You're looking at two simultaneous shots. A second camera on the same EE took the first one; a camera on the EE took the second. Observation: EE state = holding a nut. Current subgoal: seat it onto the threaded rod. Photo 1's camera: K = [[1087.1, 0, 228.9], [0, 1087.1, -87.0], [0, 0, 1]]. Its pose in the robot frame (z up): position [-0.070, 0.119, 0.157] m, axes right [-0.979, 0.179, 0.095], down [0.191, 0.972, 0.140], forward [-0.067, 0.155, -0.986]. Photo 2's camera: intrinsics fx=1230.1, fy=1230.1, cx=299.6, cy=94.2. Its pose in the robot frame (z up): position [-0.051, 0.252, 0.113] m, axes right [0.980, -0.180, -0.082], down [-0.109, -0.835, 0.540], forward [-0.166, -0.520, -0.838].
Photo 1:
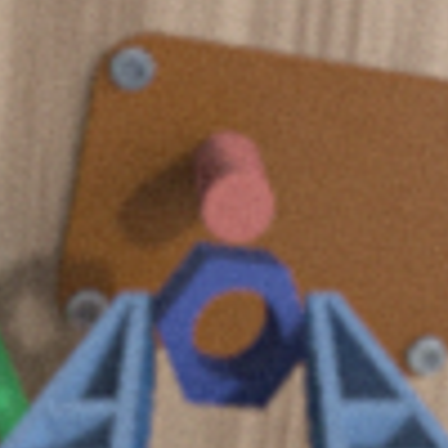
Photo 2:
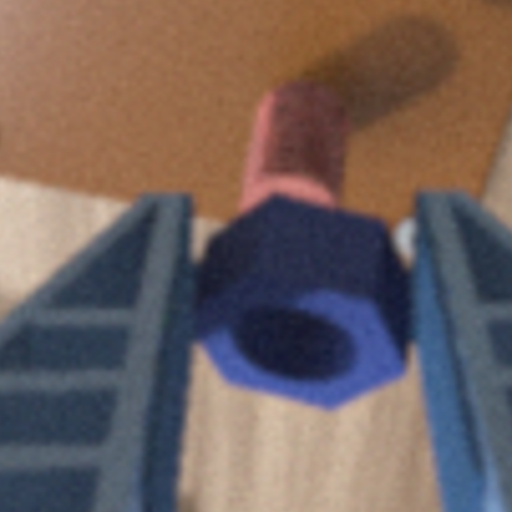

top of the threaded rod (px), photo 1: x=237, y=209
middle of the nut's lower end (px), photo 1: x=222, y=312
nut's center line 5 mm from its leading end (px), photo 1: x=231, y=325
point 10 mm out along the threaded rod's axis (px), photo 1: x=246, y=242
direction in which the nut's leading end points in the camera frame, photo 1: [-0.20, 0.06, 0.98]
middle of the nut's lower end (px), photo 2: x=313, y=261
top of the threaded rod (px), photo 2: x=289, y=215
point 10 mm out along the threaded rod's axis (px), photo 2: x=279, y=284
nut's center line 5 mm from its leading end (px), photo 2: x=302, y=309
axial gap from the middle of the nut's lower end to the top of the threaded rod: 14.5 mm
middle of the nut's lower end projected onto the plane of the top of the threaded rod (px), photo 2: x=324, y=160
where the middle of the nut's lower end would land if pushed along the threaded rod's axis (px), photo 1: x=213, y=258
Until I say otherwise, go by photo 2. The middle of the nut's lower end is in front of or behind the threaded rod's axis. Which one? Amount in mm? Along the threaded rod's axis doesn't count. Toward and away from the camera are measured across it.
in front, 7.0 mm
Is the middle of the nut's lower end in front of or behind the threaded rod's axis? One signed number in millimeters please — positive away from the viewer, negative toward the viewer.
-7.0
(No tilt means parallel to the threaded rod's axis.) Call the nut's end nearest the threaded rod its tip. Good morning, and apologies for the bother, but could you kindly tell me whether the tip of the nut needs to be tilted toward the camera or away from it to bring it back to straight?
Away
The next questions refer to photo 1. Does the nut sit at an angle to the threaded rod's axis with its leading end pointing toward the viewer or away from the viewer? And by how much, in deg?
away, 9.9°
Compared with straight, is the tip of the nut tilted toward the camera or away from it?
The tip is tilted 9.9° away from the camera.
